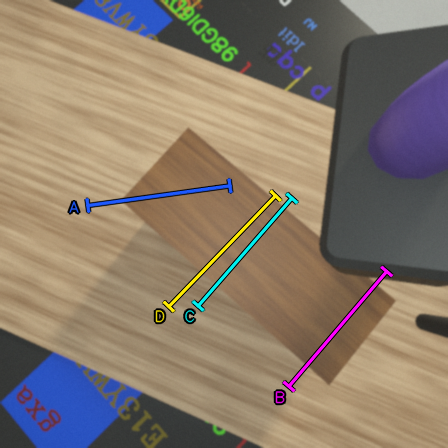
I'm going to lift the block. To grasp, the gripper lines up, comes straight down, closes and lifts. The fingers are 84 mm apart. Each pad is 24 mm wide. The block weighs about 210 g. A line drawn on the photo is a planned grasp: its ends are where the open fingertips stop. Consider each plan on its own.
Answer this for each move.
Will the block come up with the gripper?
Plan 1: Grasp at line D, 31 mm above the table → Yes.
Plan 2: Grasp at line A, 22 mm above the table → No.
